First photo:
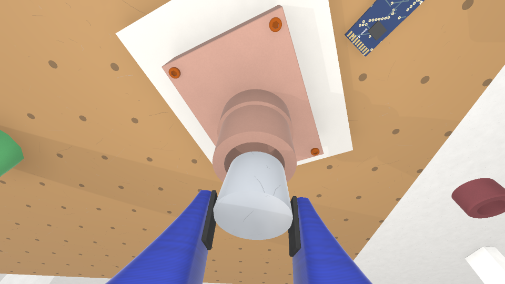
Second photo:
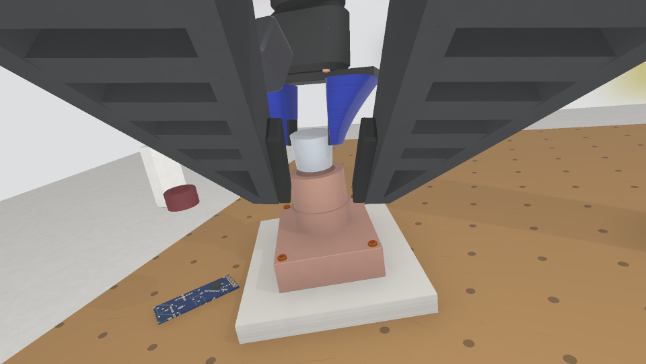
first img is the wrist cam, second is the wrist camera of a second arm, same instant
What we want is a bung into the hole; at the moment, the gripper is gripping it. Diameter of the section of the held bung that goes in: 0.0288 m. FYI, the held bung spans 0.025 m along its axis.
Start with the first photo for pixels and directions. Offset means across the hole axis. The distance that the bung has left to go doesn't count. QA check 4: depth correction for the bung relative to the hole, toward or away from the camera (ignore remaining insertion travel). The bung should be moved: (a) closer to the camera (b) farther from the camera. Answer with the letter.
a
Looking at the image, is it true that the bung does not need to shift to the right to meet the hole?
Yes
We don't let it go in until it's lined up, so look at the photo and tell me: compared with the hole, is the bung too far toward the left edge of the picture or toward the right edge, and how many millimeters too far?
Toward the right edge, 1 mm
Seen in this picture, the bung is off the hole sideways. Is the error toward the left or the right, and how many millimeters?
Toward the right, 1 mm
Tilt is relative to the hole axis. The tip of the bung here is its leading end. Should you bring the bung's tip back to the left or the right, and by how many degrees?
The left, 3°
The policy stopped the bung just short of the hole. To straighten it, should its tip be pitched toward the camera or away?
Its tip should be pitched toward the camera.
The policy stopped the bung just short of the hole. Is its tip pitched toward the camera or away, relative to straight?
Its tip is pitched away from the camera.
